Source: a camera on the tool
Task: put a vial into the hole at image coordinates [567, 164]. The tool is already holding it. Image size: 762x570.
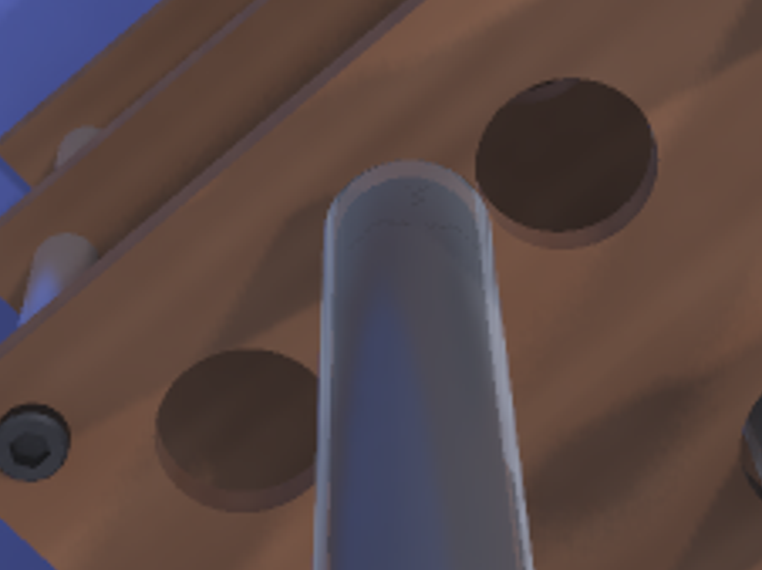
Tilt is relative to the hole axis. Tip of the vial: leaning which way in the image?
Right
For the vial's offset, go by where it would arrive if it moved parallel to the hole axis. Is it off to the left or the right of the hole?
left
